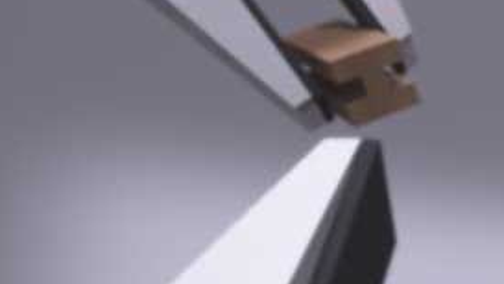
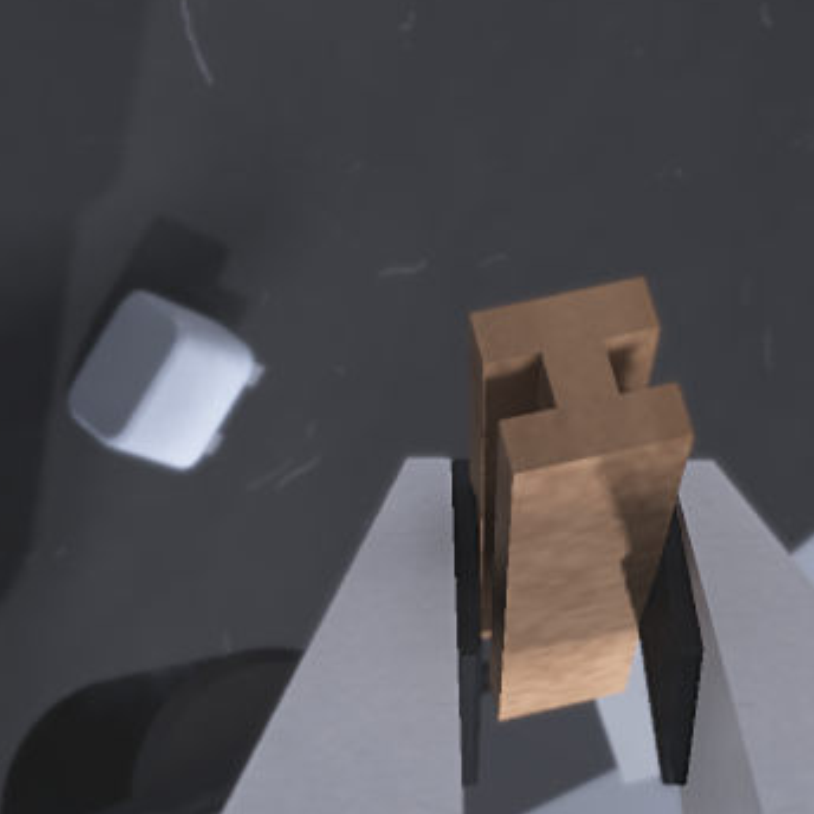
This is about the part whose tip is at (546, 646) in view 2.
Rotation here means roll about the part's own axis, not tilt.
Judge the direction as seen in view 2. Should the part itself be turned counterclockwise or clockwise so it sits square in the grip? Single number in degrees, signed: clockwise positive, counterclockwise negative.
13
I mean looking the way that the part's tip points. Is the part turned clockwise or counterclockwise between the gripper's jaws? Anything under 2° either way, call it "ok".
Counterclockwise
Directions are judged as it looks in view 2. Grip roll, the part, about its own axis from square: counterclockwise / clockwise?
Counterclockwise
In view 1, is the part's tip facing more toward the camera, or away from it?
Toward
